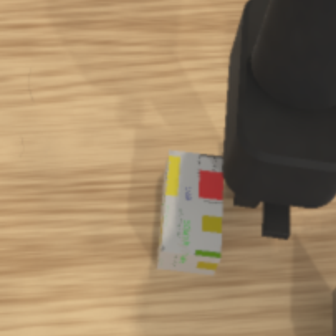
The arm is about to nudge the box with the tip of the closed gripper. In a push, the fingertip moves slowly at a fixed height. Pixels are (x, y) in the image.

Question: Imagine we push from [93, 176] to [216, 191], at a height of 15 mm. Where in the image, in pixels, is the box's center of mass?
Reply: [190, 211]

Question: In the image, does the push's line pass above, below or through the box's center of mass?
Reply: Above it

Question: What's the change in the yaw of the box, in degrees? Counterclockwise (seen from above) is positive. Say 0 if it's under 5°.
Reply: -47
